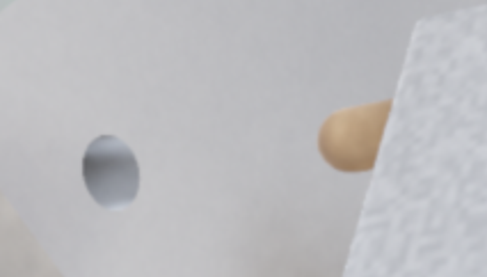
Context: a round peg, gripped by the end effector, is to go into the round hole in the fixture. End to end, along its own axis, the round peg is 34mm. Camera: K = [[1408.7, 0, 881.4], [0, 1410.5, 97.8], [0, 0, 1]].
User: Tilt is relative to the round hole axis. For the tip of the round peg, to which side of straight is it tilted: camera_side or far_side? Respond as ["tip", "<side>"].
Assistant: ["tip", "camera_side"]
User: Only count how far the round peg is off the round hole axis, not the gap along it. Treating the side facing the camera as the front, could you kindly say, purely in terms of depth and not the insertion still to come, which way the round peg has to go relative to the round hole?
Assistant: Toward the front
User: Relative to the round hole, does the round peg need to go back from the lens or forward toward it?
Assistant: Forward toward the lens, 7.3 mm.
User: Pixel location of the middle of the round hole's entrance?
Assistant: (111, 172)
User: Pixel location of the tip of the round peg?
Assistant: (322, 146)
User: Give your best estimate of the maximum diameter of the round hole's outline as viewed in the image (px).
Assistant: 77 px
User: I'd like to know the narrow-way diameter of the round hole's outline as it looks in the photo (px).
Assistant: 56 px
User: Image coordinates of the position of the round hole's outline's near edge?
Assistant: (83, 177)
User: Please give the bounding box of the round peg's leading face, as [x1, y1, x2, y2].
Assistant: [313, 131, 330, 161]
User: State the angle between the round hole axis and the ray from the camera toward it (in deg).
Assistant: 50°
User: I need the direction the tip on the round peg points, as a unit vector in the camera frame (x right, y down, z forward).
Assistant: [-0.98, 0.18, 0.11]
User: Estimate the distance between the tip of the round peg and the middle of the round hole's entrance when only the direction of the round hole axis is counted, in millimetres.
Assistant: 10.6 mm
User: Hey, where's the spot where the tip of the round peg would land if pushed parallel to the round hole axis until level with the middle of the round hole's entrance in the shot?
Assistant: (189, 171)
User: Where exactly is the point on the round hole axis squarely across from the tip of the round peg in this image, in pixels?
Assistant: (252, 145)
